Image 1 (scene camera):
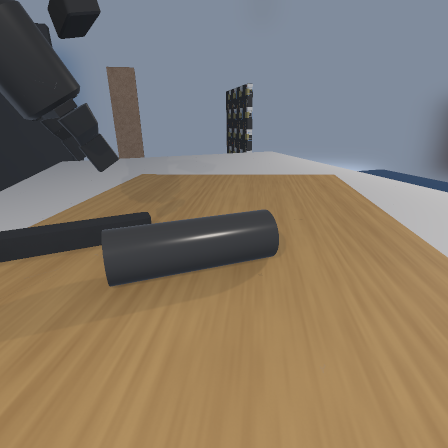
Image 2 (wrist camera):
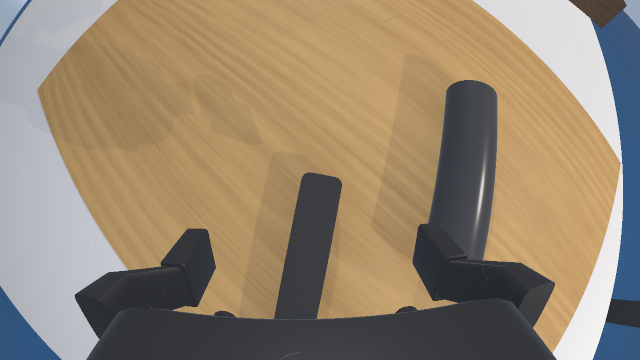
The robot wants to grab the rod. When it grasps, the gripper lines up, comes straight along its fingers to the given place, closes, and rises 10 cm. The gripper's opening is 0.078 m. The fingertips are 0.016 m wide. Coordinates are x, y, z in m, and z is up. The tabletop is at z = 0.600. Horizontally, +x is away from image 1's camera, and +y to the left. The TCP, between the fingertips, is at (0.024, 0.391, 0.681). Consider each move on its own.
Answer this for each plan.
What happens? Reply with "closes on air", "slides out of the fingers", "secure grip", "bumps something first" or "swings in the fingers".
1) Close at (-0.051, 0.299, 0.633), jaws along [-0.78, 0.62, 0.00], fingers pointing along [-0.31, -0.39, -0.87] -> bumps something first
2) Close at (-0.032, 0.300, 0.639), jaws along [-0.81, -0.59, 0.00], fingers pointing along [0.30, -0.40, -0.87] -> slides out of the fingers
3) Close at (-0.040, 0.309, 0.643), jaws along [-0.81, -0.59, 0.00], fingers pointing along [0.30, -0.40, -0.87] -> slides out of the fingers
